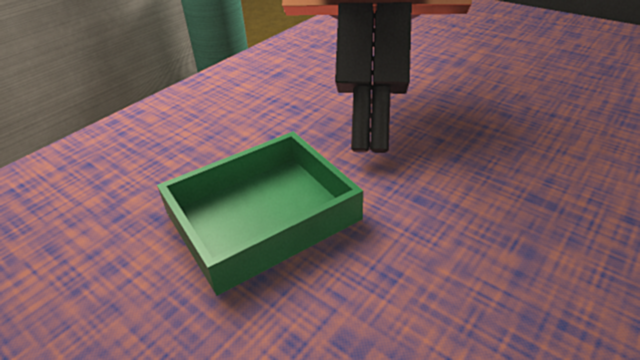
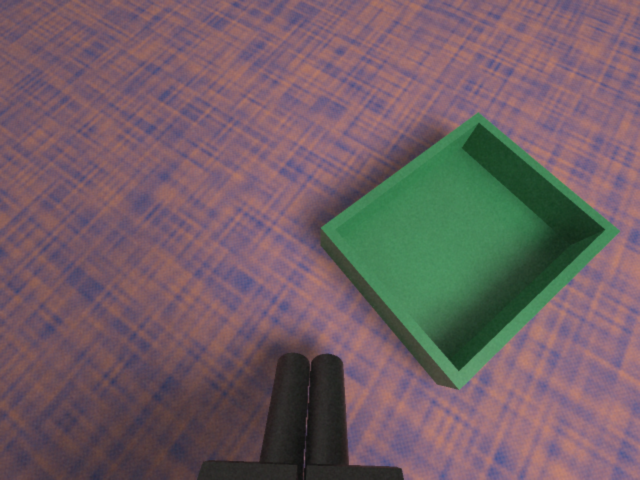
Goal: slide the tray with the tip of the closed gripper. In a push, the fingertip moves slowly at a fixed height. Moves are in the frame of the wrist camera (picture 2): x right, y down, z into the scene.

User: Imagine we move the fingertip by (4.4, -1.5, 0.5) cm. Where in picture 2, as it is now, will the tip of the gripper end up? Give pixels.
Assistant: (425, 317)

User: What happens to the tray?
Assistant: It slides, and turns counterclockwise by about 10° (seen from above).
